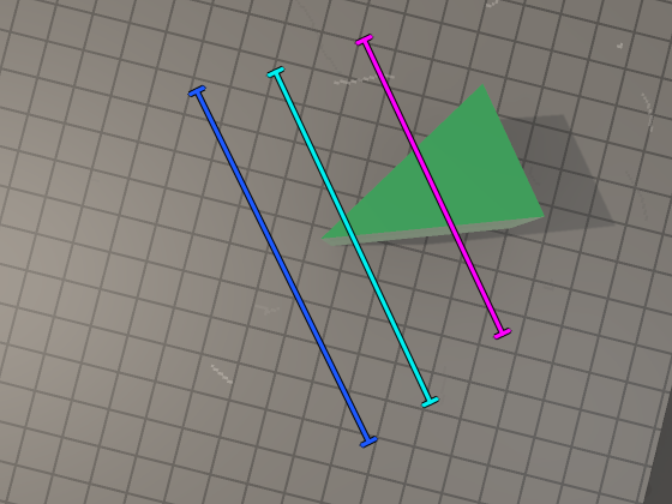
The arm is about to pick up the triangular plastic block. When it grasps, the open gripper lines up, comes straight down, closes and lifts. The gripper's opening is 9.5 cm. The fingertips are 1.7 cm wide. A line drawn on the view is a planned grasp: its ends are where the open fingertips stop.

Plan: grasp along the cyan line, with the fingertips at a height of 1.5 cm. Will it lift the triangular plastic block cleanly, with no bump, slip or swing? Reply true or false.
true
